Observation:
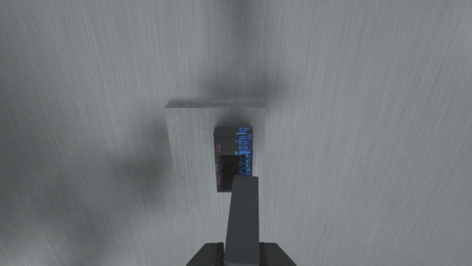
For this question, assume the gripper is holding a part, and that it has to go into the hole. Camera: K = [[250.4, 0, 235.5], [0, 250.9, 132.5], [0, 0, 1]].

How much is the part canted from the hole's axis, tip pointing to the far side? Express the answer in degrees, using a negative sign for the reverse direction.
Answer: -4
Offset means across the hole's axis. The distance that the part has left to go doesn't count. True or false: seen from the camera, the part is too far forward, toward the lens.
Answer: False
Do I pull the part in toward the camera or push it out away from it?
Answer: Pull it in toward the camera, 5.4 mm.
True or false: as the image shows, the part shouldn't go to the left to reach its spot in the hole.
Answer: False
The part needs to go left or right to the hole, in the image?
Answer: Left
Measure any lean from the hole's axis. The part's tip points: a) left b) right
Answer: b
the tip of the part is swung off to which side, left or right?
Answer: right
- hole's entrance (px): [232, 173]
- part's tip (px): [244, 190]
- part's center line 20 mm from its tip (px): [242, 224]
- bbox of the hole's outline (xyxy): [218, 154, 246, 190]
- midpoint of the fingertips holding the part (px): [240, 248]
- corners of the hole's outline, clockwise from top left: [218, 154], [246, 154], [246, 190], [220, 190]
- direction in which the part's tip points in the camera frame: [0.07, -0.51, 0.86]
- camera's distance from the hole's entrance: 12.7 cm
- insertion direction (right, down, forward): [0.02, -0.45, 0.89]
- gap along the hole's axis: 6.6 mm
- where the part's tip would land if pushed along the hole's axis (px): [244, 182]
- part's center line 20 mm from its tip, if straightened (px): [245, 222]
